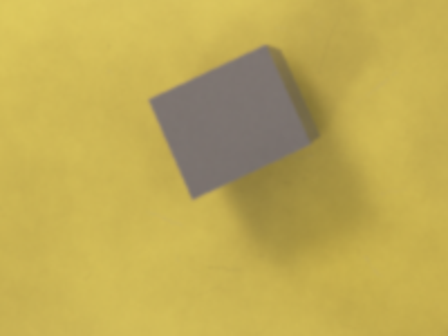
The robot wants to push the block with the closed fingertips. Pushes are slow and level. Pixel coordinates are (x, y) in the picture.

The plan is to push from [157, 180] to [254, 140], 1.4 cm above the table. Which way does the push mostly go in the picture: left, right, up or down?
right

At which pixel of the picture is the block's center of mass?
[240, 118]

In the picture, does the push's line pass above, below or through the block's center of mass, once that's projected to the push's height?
Below it

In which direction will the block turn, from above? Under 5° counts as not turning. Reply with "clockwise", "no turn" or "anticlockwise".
anticlockwise
